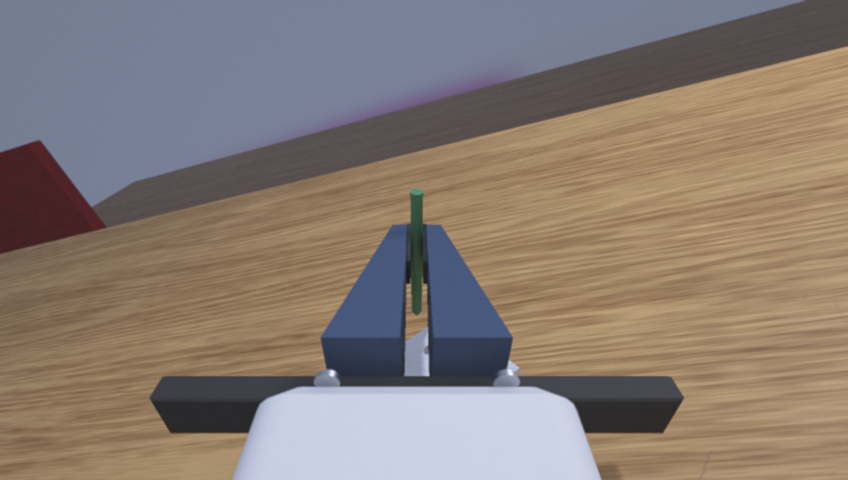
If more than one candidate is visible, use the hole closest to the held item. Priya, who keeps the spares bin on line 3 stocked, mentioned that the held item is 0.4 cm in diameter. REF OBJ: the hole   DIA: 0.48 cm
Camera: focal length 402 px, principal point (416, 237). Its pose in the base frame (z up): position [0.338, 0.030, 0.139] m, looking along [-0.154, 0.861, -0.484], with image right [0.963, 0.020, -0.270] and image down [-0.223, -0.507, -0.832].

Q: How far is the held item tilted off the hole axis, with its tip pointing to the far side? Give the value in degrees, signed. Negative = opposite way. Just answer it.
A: +7
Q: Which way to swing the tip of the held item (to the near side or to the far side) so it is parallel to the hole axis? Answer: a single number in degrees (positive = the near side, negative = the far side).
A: +7
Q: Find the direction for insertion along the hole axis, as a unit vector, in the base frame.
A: [0.00, 0.00, -1.00]
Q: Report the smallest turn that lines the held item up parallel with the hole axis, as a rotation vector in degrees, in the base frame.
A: [-3, -16, 0]
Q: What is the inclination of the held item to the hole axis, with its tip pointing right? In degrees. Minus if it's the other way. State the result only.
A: -14
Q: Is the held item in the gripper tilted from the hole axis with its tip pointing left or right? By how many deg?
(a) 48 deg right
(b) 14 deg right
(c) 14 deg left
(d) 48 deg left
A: c
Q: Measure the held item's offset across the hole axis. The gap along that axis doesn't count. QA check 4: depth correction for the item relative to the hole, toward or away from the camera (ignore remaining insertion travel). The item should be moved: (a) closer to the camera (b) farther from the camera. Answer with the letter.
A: a
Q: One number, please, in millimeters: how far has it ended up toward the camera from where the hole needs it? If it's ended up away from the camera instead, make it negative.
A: -1.2 mm
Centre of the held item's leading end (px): (416, 314)
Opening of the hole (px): (428, 349)
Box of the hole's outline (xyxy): [422, 344, 434, 353]
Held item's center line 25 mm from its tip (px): (416, 262)
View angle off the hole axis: 46 deg
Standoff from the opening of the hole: 17.7 mm
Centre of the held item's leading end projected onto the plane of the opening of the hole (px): (428, 346)
